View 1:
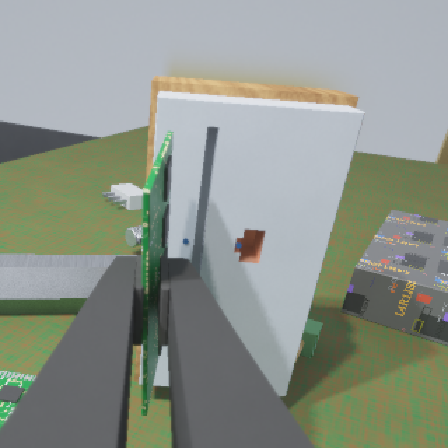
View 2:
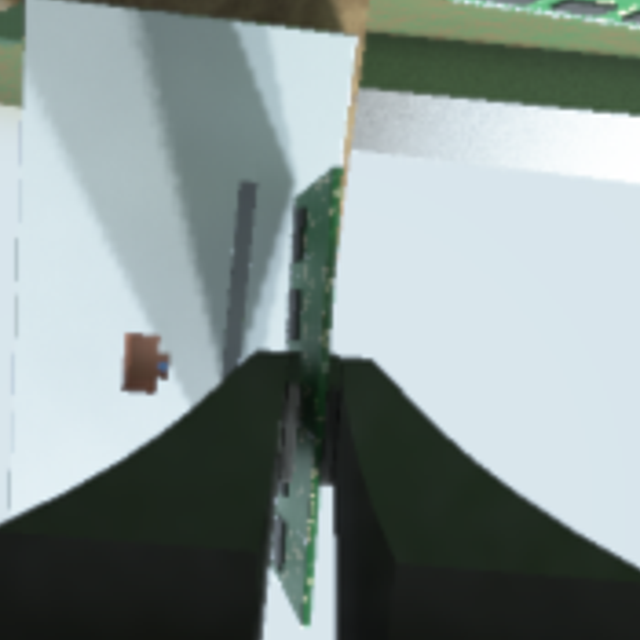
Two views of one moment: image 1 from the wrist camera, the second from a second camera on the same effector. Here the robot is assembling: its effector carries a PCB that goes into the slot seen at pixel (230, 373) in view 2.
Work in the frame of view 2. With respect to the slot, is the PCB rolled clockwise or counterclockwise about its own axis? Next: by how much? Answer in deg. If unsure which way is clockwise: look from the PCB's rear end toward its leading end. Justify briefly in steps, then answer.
Across its leading end, its midline runs from (274, 558) to (297, 206)
Matched to the slot, that would run from (269, 558) to (303, 207)
So it's rolled about 2° counterclockwise
Answer: Counterclockwise, 2°
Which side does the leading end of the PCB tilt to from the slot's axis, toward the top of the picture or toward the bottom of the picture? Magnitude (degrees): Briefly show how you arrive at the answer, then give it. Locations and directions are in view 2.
Leading end at (285, 387)
30 mm back along its center line: (309, 399)
If it were straight, that would be at (290, 421)
The difference has a component of 20.8 px toward the top of the picture
At about 5.83 px/mm, that's 20.8 / 5.83 = 3.6 mm
Its rear end leans asin(3.6 / 30) = 7° that way, so its leading end points toward the bottom of the picture
Answer: Down, 7°
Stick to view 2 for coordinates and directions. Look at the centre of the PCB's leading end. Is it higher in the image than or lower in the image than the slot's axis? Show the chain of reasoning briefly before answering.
Leading end at (285, 387), slot at (230, 373)
Gap along the axis ≈ 5.7 mm
Pushed straight in, it lands at (285, 382)
Its miss has a component of 9.8 px toward the bottom of the picture
Scale that way ≈ 4.92 px/mm
Offset = 9.8 / 4.92 = 2.0 mm
Answer: Lower
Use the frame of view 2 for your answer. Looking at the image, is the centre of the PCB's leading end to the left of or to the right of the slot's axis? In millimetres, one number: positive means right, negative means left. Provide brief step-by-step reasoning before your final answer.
Leading end at (285, 387), slot at (230, 373)
Gap along the axis ≈ 5.7 mm
Pushed straight in, it lands at (285, 382)
Its miss has a component of 54.5 px right
Scale that way ≈ 4.96 px/mm
Offset = 54.5 / 4.96 = 11.0 mm
Answer: 11.0
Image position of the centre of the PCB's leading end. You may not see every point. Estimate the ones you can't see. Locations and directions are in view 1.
(166, 243)
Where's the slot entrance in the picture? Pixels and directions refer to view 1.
(199, 242)
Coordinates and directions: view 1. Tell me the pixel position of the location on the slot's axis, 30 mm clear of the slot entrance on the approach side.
(202, 282)
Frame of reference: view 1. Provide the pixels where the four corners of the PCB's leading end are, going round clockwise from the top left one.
(167, 136), (173, 136), (165, 324), (160, 324)
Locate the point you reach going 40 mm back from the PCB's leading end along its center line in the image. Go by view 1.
(146, 319)
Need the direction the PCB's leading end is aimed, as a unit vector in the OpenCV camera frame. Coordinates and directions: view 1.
[0.15, -0.60, 0.78]
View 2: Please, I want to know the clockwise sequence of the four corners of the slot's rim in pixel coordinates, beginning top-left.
(239, 180), (257, 182), (222, 546), (206, 544)
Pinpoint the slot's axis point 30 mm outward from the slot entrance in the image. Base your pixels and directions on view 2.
(226, 402)
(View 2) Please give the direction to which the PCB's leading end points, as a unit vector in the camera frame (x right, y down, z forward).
[-0.13, -0.18, 0.97]
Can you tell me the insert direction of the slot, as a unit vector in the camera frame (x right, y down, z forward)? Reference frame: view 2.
[-0.03, -0.30, 0.95]
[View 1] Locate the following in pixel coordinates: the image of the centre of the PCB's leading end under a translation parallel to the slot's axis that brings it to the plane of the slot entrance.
(166, 237)
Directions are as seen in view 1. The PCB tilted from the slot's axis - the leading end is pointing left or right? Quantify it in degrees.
Right, 6°
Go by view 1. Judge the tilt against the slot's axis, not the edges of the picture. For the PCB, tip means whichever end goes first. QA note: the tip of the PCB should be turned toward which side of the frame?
Left
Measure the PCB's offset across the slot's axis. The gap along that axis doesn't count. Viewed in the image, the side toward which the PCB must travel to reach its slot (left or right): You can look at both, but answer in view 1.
Right
